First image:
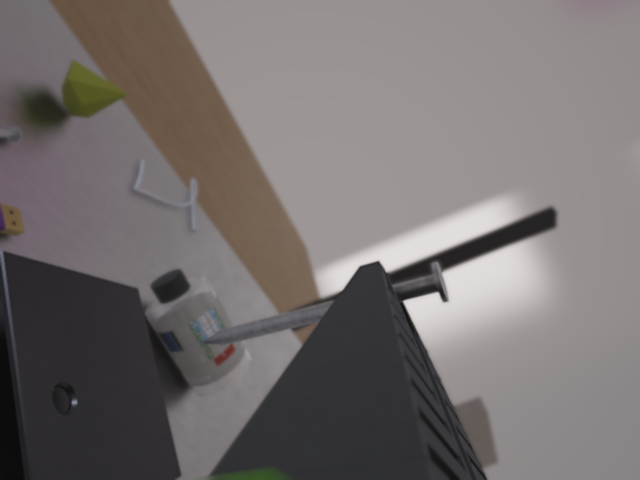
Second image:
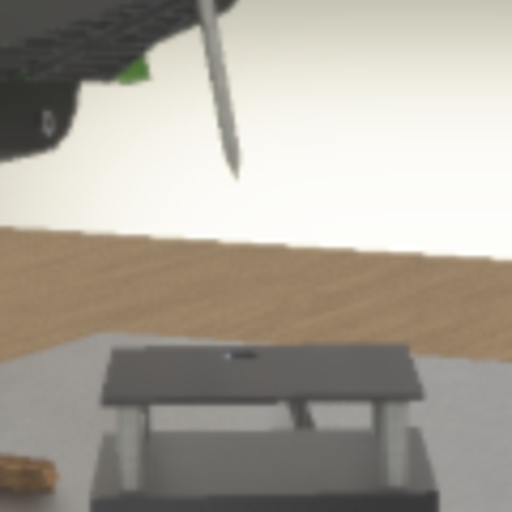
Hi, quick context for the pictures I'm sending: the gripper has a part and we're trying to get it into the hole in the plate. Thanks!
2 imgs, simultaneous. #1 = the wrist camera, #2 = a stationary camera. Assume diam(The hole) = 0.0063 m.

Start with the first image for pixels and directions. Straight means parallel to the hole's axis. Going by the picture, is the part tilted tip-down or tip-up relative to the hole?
tip-up

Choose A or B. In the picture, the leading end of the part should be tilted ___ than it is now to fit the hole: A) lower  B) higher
A

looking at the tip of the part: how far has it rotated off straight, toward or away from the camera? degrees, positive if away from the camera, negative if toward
+13.0°
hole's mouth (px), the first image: [64, 398]
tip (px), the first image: [203, 342]
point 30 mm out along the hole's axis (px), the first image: [182, 351]
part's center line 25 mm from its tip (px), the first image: [304, 316]
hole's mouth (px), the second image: [239, 355]
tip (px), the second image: [237, 182]
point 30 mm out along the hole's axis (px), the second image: [236, 207]
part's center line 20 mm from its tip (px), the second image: [219, 82]
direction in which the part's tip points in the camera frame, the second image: [0.17, 0.98, 0.05]
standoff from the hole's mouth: 35 mm
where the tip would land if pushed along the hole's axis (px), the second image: [240, 355]
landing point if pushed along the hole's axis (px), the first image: [65, 397]

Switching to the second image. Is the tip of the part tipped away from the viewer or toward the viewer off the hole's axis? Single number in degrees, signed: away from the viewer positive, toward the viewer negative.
-11.5
